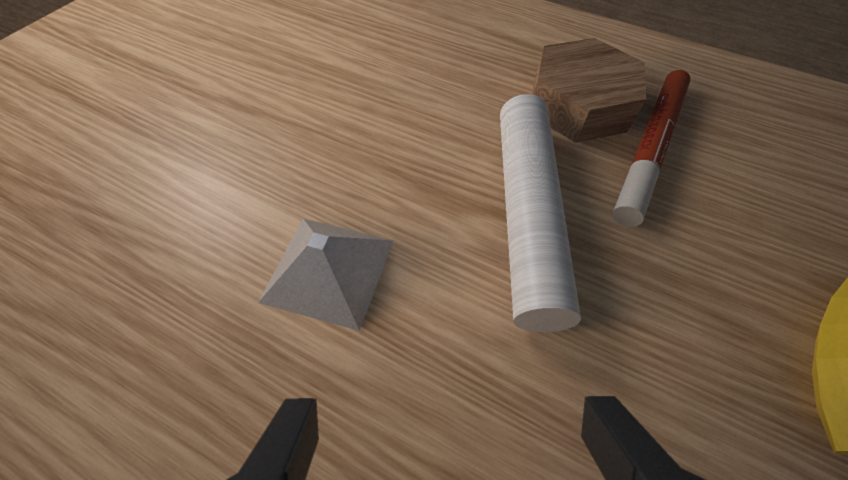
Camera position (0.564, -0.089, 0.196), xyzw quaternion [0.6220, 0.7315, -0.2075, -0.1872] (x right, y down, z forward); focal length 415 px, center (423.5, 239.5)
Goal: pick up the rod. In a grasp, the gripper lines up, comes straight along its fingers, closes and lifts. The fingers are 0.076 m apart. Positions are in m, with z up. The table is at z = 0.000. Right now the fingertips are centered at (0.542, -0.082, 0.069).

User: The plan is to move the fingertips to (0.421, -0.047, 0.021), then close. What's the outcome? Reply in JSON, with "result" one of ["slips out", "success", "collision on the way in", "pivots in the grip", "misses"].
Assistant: {"result": "success"}

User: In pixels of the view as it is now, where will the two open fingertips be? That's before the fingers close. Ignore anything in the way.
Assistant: (467, 202) and (608, 203)

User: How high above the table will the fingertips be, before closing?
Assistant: 0.021 m

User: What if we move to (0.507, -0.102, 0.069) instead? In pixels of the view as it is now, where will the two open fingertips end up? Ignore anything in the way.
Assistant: (291, 297) and (519, 297)

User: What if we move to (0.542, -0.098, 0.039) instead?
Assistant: (291, 426) and (509, 424)

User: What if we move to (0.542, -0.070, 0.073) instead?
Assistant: (358, 424) and (633, 421)

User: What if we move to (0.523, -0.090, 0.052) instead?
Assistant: (323, 365) and (542, 364)

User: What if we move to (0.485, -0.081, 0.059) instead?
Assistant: (370, 263) and (570, 263)

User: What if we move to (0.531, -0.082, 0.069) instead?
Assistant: (328, 381) and (581, 379)

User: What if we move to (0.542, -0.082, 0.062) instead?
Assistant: (322, 423) and (574, 420)
